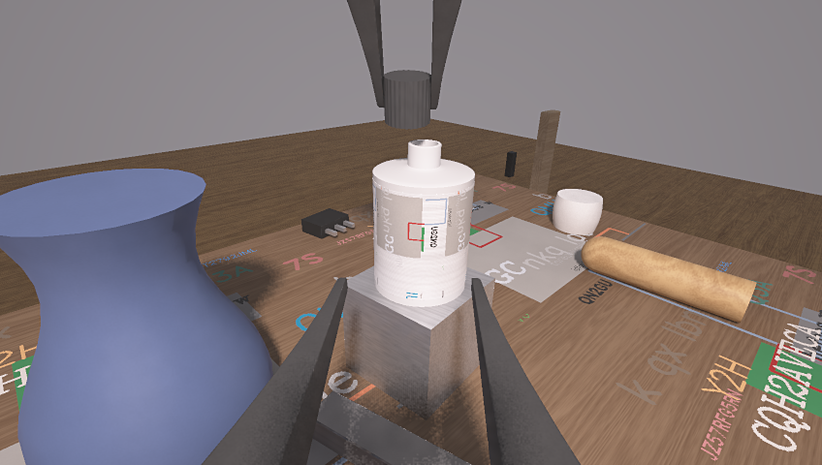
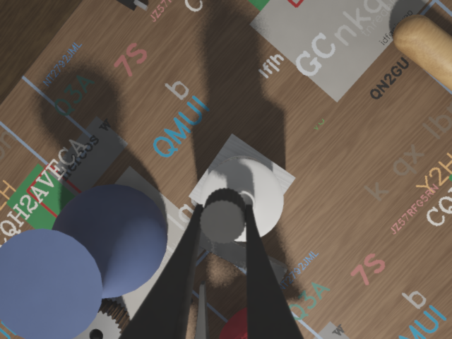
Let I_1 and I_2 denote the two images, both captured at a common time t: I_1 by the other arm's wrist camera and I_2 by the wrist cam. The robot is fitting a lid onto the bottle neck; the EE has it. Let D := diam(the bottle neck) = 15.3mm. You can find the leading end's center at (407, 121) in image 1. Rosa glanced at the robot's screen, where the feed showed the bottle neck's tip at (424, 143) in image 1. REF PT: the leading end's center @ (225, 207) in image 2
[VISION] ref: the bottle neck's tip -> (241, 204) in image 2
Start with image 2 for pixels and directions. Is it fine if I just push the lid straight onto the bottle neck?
Not yet. Tilt the lid's rear end 8.9° up in the image, pivoting on its leading end. Shift the lid 8.2 mm right. Then slide it straight on.
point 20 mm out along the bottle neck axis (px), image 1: (426, 97)
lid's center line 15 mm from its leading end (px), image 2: (223, 218)
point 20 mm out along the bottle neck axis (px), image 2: (241, 212)
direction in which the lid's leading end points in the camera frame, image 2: [0.05, -0.22, 0.97]
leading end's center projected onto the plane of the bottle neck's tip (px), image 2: (226, 203)
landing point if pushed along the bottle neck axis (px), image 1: (407, 142)
